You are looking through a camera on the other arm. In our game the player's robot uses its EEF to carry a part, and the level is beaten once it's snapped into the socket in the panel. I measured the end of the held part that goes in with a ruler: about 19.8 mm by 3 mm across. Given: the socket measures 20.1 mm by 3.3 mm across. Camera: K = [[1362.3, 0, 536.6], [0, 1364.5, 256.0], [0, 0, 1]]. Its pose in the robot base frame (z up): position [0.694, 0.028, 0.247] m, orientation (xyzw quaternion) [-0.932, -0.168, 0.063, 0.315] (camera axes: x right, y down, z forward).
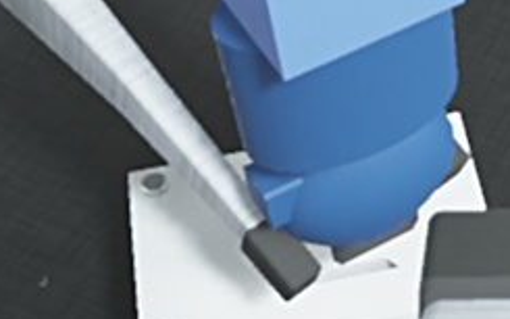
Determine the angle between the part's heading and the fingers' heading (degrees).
64°
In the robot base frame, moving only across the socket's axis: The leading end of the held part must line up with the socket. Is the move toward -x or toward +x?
-x
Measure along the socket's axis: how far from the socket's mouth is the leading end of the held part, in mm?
10.3 mm
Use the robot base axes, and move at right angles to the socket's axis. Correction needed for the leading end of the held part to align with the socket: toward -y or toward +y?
-y
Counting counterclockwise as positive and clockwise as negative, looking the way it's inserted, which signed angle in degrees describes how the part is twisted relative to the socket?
20°
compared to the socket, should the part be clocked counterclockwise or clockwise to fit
clockwise
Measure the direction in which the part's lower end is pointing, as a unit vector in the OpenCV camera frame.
[0.01, 0.61, 0.79]
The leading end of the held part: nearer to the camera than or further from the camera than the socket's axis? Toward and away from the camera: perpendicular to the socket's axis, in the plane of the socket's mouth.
nearer
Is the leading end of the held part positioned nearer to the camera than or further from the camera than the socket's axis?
nearer
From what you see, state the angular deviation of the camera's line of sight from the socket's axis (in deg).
38°
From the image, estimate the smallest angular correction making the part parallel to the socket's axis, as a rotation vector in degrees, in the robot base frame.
[0, 0, 0]
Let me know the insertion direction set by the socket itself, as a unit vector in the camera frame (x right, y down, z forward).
[0.01, 0.61, 0.79]
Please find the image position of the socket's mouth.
[350, 270]
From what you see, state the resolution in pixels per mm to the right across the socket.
4.9
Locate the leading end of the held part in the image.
[375, 243]
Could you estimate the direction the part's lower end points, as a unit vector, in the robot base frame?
[0.00, 0.00, -1.00]
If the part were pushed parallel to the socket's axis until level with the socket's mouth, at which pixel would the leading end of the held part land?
[380, 274]
